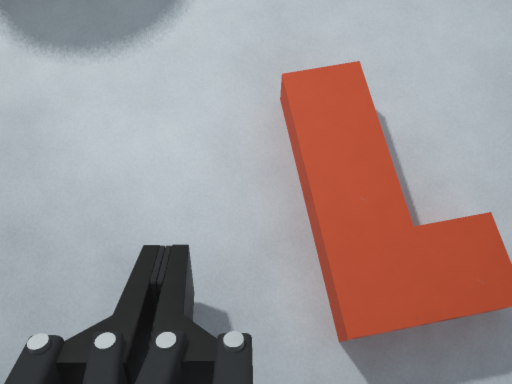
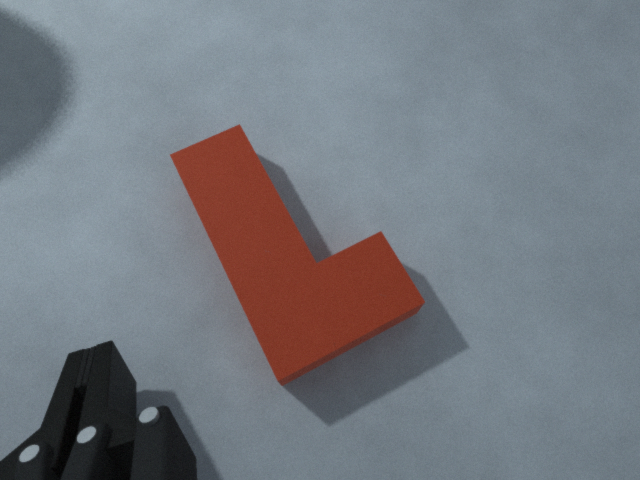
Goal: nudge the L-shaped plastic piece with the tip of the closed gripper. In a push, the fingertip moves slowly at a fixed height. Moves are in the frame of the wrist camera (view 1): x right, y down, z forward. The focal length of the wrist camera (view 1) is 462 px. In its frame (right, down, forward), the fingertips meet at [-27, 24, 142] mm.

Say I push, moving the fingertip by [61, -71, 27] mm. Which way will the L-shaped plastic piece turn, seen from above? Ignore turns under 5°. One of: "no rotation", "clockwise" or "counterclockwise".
clockwise

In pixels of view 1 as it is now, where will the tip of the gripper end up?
[351, 64]

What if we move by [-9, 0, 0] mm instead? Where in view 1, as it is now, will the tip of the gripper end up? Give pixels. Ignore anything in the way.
[142, 270]

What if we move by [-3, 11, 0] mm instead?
[160, 306]

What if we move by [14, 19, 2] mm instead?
[216, 328]

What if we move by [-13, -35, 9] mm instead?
[136, 160]
